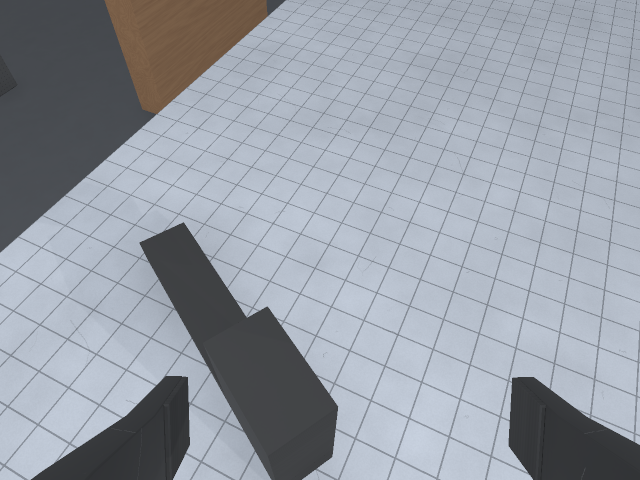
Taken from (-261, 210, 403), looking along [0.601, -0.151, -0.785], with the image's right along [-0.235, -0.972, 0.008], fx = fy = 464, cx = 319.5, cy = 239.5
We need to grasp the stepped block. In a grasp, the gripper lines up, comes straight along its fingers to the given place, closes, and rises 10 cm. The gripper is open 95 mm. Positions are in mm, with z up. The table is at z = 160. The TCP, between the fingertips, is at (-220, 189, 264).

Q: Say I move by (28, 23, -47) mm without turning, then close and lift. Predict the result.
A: It's held firmly, and lifts cleanly.

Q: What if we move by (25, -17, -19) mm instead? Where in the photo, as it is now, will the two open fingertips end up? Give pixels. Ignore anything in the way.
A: (242, 351) and (502, 351)

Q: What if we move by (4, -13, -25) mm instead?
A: (240, 415) and (514, 415)

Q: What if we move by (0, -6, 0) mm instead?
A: (208, 406) and (526, 407)

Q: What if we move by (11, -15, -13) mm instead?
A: (240, 381) and (521, 382)

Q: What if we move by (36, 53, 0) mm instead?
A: (16, 340) and (309, 341)

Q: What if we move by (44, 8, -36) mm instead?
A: (180, 338) and (411, 338)

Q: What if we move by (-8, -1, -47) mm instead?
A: (220, 473) and (480, 473)
